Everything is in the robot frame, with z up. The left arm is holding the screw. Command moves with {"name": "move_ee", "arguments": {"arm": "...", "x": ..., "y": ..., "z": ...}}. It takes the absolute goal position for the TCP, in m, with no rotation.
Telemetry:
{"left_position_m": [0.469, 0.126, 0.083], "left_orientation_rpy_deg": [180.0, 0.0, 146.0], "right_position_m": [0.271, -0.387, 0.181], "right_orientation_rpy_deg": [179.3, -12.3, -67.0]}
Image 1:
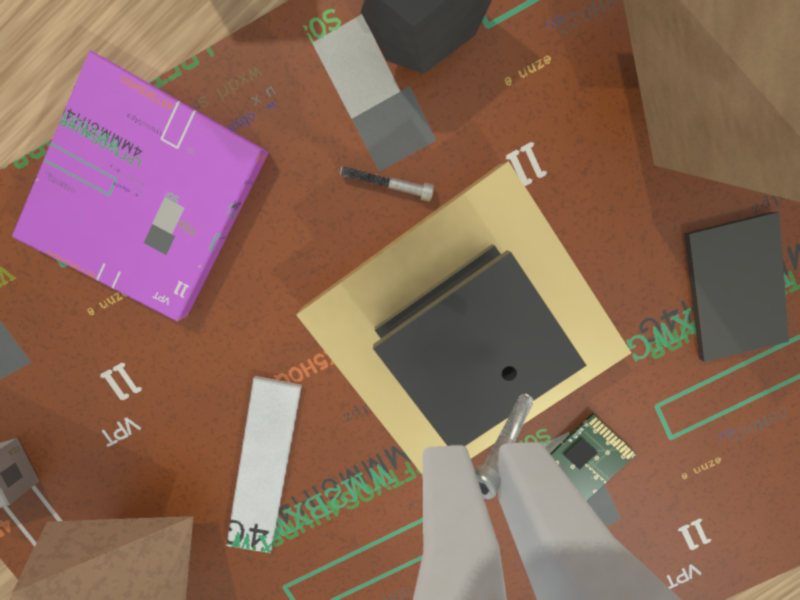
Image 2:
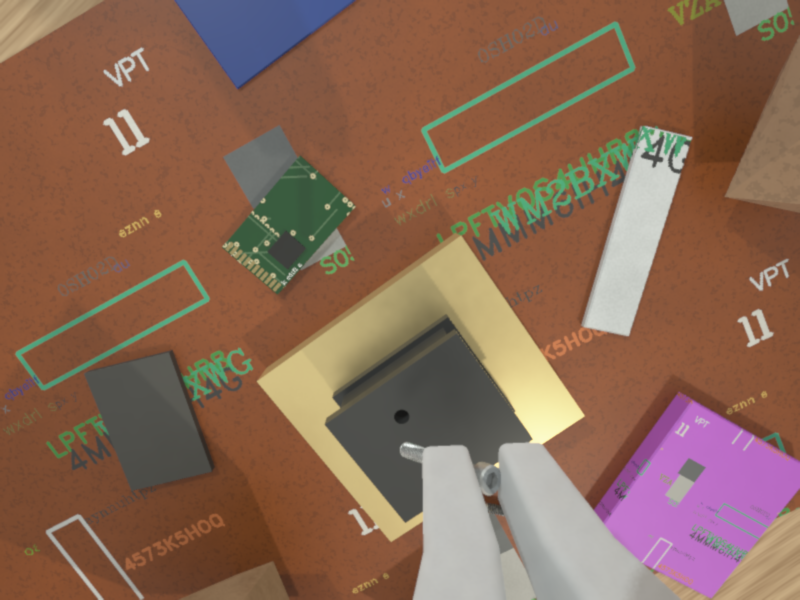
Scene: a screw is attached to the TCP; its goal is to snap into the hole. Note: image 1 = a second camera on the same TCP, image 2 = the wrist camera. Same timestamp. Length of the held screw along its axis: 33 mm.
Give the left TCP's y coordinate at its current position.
0.126 m
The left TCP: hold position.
{"name": "move_ee", "arguments": {"arm": "left", "x": 0.469, "y": 0.126, "z": 0.083}}
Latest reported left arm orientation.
[180.0, 0.0, 146.0]
